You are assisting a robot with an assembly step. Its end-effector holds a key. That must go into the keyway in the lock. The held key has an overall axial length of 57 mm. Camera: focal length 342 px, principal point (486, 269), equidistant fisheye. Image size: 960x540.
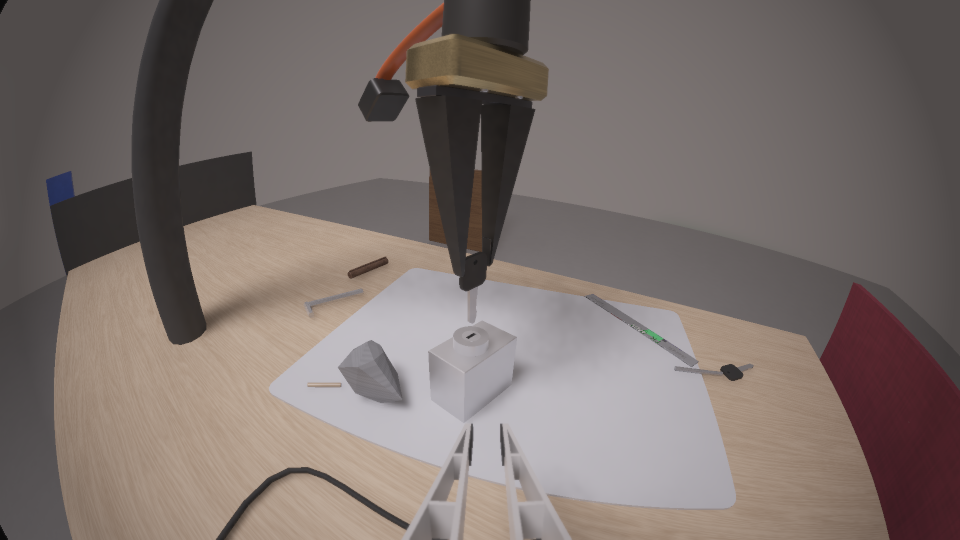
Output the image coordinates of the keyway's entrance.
(471, 335)
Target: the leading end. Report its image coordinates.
(472, 322)
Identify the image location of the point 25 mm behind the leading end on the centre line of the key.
(472, 294)
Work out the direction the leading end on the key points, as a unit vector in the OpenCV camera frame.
[-0.04, 0.91, 0.41]
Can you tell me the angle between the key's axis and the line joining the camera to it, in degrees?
57
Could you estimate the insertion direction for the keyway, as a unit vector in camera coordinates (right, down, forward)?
[-0.05, 0.92, 0.39]
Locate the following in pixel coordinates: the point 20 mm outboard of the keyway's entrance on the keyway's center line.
(471, 314)
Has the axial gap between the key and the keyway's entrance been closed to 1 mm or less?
No
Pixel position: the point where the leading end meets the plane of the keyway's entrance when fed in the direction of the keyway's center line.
(471, 335)
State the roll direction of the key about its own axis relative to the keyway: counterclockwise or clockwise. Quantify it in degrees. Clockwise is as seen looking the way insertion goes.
Can't tell exactly from this view: probably between 8° clockwise and 30° counterclockwise. A closer look or another angle would help.
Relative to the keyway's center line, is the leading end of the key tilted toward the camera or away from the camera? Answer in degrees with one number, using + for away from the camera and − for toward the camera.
+1
